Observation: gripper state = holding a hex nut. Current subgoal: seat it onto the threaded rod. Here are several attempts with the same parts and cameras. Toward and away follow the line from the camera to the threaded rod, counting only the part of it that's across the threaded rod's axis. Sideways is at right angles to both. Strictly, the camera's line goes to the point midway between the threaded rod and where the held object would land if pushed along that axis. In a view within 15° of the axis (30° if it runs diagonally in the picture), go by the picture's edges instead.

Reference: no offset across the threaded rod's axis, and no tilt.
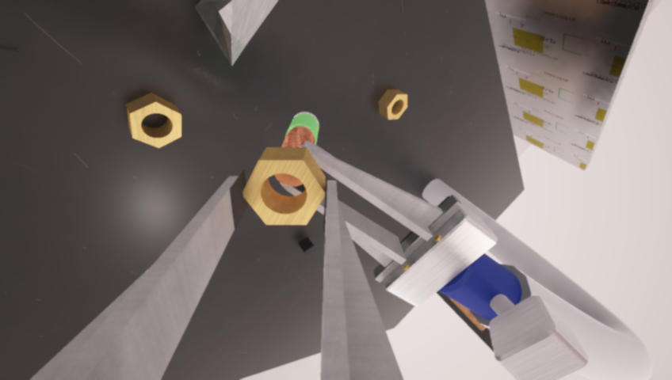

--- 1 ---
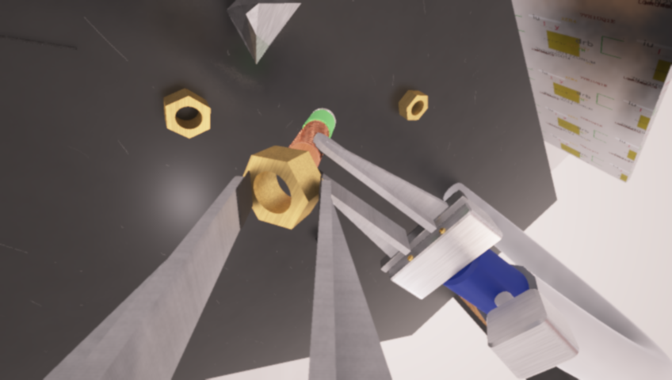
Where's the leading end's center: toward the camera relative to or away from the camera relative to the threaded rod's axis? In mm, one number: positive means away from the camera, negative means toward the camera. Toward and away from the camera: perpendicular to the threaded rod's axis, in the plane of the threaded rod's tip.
1.6
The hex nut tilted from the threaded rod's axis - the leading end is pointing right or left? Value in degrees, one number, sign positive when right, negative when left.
19
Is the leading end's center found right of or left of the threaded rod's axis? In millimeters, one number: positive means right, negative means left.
1.0
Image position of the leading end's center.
(293, 179)
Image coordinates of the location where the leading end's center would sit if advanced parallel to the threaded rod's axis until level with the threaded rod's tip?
(303, 161)

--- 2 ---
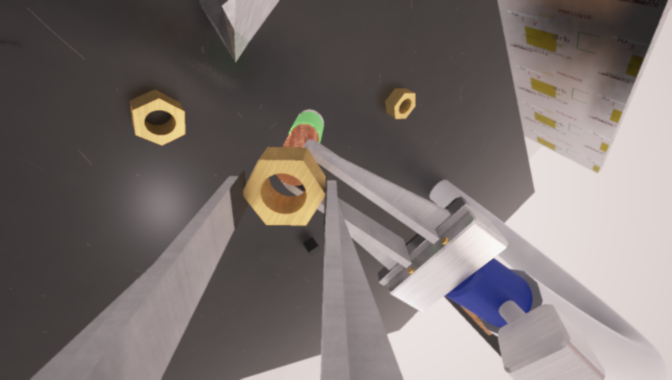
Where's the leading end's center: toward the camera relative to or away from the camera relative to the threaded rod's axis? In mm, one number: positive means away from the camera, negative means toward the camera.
3.2
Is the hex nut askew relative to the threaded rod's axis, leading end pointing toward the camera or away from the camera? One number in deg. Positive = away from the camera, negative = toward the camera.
0
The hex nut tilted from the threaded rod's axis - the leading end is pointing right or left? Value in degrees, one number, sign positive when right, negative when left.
0
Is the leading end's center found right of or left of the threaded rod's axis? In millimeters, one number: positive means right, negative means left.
0.0
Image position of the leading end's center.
(289, 178)
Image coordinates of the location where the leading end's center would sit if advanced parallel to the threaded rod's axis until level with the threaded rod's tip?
(291, 173)

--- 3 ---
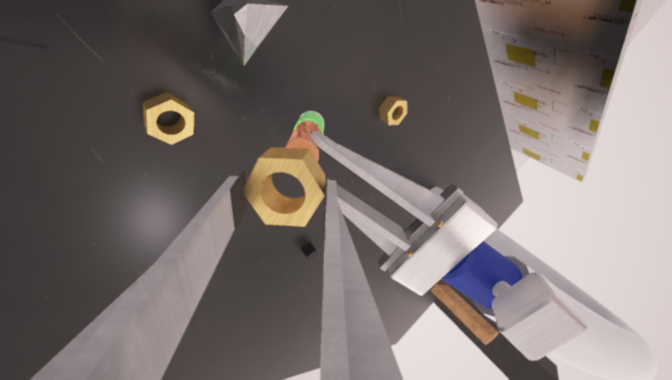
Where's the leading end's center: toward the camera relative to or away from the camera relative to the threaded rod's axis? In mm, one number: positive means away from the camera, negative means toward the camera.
7.3
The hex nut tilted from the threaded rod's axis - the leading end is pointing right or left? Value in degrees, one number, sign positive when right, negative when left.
6
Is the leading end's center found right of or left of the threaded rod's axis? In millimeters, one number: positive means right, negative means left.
-1.1
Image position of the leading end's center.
(291, 179)
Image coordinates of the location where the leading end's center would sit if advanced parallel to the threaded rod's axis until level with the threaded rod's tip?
(296, 165)

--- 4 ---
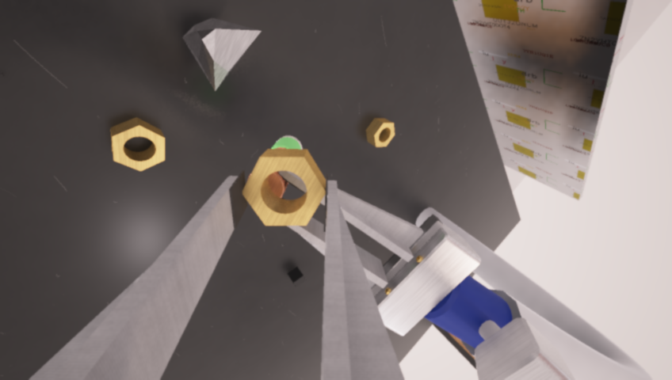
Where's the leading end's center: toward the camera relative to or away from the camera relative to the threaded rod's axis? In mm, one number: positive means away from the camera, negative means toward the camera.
-13.1
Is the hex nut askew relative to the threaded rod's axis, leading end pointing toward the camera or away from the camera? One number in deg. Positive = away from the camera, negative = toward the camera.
1
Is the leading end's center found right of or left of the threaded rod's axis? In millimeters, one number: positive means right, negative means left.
10.8
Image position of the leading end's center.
(289, 180)
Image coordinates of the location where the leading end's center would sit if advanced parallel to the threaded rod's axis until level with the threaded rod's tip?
(290, 178)

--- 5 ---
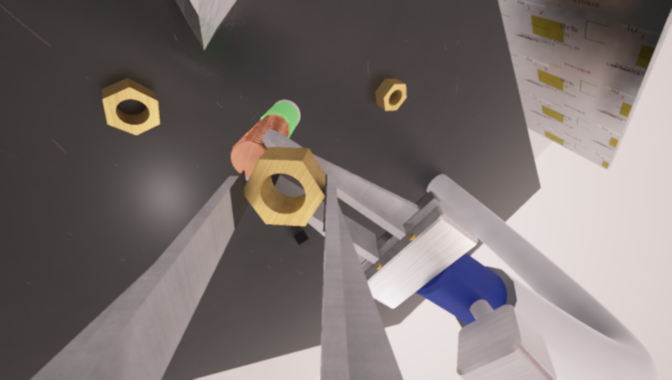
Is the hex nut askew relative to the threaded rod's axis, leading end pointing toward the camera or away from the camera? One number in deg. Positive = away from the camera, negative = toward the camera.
0
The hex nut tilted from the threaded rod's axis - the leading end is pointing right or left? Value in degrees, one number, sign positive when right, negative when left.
3
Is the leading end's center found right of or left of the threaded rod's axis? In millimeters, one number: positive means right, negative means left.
25.9
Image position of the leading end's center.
(291, 178)
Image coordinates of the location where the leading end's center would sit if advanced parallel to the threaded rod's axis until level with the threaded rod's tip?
(292, 176)

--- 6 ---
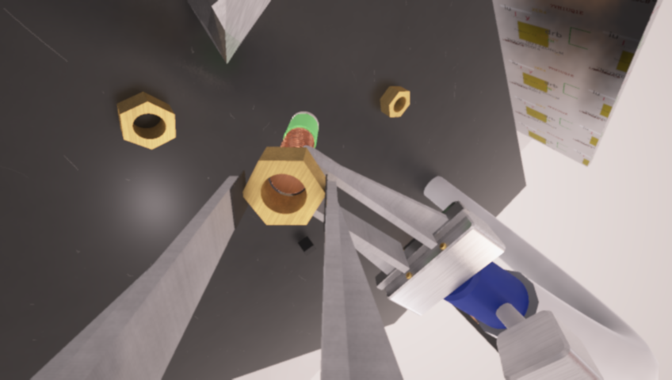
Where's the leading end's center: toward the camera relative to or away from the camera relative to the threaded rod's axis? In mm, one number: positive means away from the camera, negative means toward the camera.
0.2
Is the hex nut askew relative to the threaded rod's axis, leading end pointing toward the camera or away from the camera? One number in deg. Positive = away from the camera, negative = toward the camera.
0
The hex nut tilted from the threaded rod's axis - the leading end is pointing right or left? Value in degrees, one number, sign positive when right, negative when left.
0
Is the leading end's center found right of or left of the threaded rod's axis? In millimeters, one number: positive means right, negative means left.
0.1
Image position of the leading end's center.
(288, 177)
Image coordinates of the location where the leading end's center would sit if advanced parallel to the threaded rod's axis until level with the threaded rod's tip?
(289, 177)

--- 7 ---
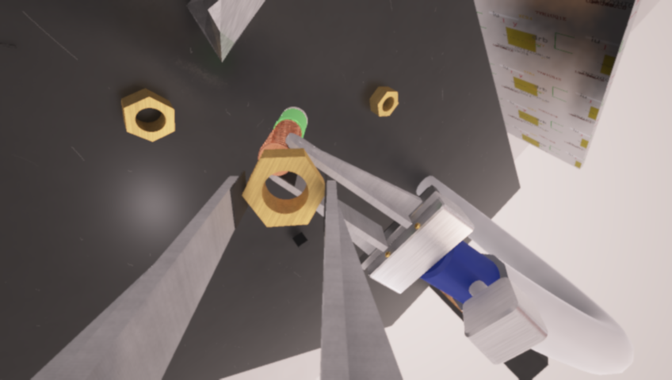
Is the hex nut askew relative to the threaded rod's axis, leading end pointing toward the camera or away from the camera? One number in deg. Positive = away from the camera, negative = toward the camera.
9
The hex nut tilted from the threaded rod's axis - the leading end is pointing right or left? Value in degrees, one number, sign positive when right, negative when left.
-4
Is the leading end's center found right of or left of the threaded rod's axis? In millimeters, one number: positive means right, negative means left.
10.7
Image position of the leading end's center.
(286, 180)
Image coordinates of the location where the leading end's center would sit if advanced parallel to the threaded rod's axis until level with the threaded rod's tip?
(291, 165)
